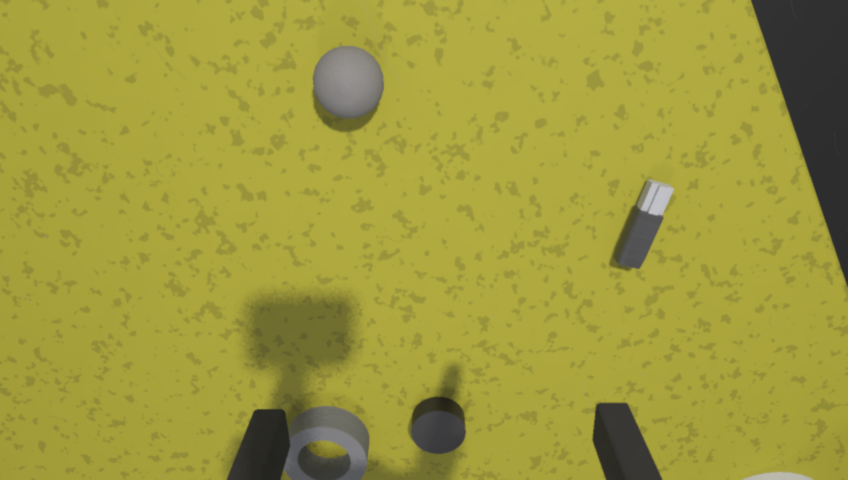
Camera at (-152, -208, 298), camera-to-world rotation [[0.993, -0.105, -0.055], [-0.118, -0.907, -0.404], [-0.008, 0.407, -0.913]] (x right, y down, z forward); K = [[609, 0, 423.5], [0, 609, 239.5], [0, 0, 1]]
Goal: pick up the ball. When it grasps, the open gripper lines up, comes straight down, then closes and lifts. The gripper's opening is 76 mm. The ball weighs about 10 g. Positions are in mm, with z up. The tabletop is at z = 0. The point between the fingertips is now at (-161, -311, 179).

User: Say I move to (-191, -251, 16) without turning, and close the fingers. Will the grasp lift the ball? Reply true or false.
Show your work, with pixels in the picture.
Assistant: Open fingertips: (270, 85) and (436, 80)
Their height above the table: 16 mm
Way in: clear.
The fingers overlap it by 16 mm from their tips.
Width at the pads: 31 mm
Once gripped, the pads press on it head-on.
Weight: about 10 g
Center of mass: (348, 82), 0 mm horizontally from the middle of where it's gripped
The pads can hold that.
Answer: true
